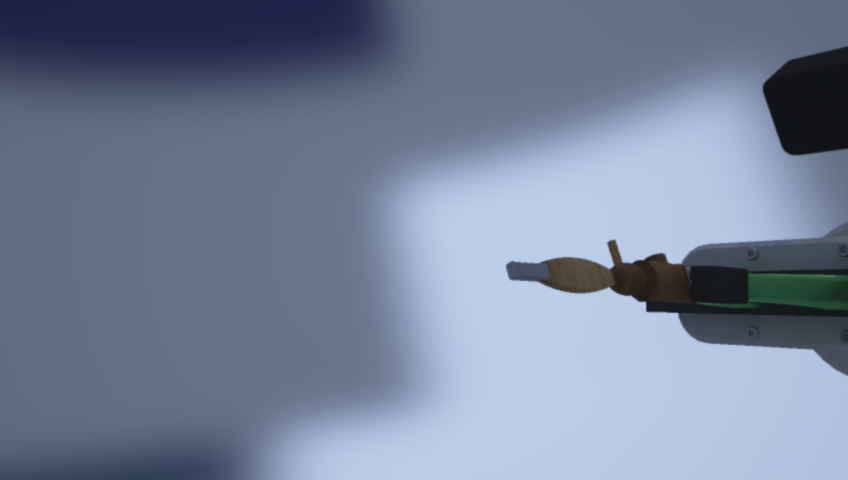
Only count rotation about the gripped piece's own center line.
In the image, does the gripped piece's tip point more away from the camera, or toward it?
Toward
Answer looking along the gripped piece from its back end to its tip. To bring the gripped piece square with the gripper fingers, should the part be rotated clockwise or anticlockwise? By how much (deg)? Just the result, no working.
Anticlockwise, 22°
